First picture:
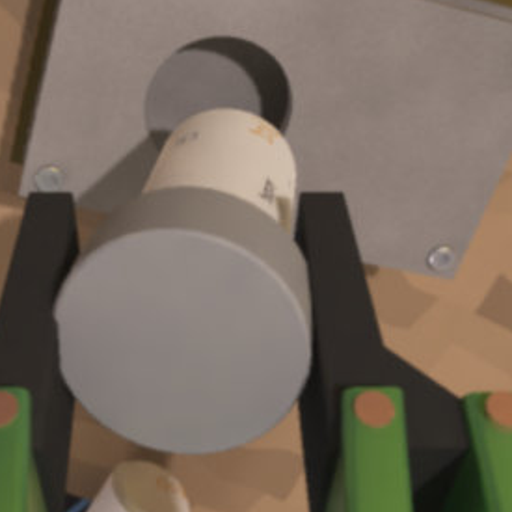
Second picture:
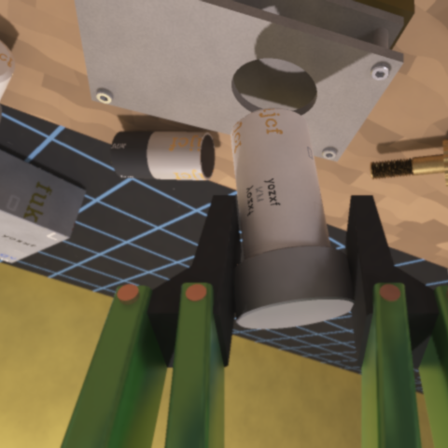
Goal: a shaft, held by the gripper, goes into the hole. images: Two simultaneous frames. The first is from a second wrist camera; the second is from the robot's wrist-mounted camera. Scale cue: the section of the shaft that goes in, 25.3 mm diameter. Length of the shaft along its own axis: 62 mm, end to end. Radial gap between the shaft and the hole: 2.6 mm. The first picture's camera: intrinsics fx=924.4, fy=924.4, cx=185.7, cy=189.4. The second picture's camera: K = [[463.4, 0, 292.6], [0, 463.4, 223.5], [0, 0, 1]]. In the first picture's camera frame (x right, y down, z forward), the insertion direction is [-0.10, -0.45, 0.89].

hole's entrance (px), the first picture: (218, 108)
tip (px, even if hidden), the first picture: (228, 170)
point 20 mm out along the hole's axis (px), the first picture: (233, 148)
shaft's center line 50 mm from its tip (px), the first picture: (191, 302)
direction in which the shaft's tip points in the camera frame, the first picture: [0.14, -0.39, 0.91]
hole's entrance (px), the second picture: (274, 91)
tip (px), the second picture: (269, 128)
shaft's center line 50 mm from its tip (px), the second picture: (290, 274)
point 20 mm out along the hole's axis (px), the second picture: (267, 137)
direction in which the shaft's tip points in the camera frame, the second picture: [-0.14, -0.91, 0.38]
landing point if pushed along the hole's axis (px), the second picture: (276, 82)
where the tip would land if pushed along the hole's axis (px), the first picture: (214, 129)

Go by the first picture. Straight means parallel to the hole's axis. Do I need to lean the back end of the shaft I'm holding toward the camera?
No.

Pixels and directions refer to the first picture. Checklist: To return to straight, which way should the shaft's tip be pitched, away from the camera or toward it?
The tip should be pitched 8° toward the camera.

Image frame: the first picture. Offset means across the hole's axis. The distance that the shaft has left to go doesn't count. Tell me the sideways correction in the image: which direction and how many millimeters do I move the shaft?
Right, 2.2 mm

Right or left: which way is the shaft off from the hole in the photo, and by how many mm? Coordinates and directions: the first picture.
Left, 2.2 mm

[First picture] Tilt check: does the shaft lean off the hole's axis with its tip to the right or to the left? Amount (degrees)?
right, 12 degrees

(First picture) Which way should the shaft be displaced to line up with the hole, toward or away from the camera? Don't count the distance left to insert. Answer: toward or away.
toward

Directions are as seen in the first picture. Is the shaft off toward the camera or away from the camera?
away from the camera
